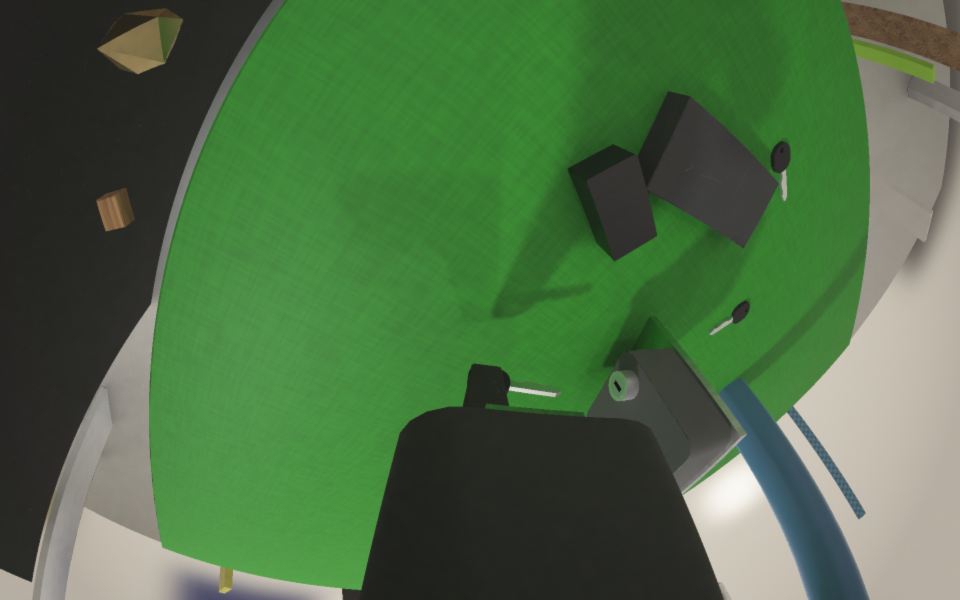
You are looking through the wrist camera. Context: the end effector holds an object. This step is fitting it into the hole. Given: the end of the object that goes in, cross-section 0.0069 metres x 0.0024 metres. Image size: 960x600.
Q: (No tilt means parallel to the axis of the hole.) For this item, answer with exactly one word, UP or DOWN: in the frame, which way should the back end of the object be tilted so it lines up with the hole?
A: DOWN

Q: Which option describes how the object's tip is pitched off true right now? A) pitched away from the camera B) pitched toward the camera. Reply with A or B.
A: B

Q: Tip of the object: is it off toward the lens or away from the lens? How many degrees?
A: Toward the lens, 10°

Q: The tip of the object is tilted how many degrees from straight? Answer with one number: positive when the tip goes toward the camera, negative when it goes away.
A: +10°
